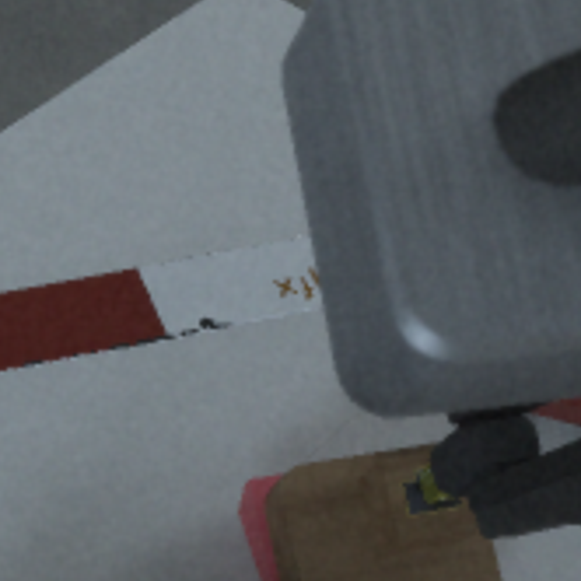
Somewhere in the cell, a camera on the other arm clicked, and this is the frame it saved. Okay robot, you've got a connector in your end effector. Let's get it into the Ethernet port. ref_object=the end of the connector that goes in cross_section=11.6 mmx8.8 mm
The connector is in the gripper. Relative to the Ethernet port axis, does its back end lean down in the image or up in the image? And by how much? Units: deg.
0.0°
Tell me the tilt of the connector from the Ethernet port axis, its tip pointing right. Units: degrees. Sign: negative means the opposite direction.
0.0
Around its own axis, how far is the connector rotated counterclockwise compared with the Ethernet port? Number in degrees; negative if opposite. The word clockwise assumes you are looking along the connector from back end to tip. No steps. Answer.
0.0
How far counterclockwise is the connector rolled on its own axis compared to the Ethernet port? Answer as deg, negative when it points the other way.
0.0
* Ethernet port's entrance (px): (432, 494)
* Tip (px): (446, 484)
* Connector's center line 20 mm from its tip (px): (480, 459)
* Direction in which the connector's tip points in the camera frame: [-0.21, 0.44, 0.87]
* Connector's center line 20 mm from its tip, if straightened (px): (480, 459)
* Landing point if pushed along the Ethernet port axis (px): (432, 494)
